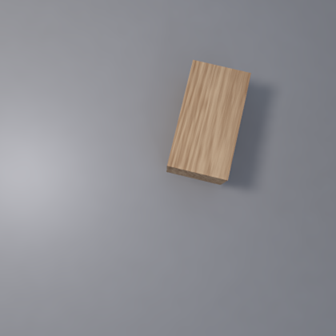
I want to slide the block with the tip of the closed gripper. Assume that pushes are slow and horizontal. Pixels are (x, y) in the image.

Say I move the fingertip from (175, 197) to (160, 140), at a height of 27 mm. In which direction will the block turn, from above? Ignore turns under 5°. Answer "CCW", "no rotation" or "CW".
CW
